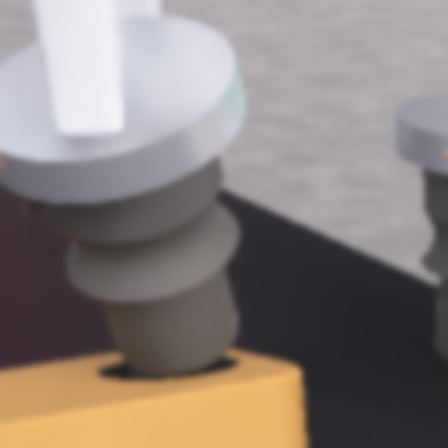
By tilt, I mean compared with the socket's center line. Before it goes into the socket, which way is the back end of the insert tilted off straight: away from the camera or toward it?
The back end is tilted 26° toward the camera.
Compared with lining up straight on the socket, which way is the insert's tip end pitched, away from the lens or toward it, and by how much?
Away from the lens, 26°
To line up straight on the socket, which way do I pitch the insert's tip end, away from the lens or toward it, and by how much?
Toward the lens, 26°
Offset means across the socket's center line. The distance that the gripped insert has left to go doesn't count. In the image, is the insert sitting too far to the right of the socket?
Yes
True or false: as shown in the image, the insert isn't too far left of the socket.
True
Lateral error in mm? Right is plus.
3.2 mm
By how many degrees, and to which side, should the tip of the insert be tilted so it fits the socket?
9° to the left
